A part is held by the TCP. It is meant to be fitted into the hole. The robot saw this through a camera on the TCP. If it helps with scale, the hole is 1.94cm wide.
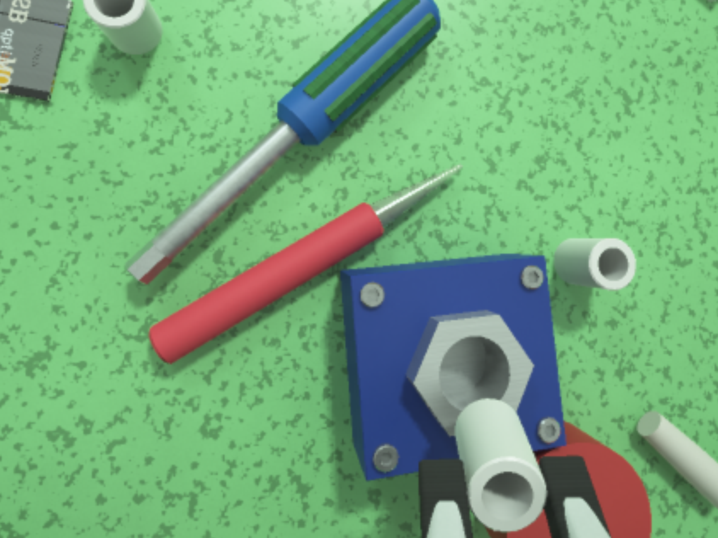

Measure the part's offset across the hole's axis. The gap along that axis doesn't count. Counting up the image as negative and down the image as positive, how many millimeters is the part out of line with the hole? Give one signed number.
+10.7 mm
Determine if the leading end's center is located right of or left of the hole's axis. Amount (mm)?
Left, 0.5 mm
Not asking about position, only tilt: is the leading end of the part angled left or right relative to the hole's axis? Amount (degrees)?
Right, 11°
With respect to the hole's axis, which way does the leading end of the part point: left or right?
Right
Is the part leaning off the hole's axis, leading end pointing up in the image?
Yes
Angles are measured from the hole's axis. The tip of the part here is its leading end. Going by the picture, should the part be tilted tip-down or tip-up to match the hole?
tip-down
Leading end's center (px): [488, 430]
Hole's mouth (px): [475, 374]
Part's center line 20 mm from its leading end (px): [503, 483]
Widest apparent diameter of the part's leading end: 66 px
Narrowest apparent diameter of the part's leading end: 63 px
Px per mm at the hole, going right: 3.7
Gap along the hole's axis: 10.5 mm
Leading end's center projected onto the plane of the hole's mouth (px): [473, 417]
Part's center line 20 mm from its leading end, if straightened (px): [522, 462]
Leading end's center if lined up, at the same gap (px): [489, 384]
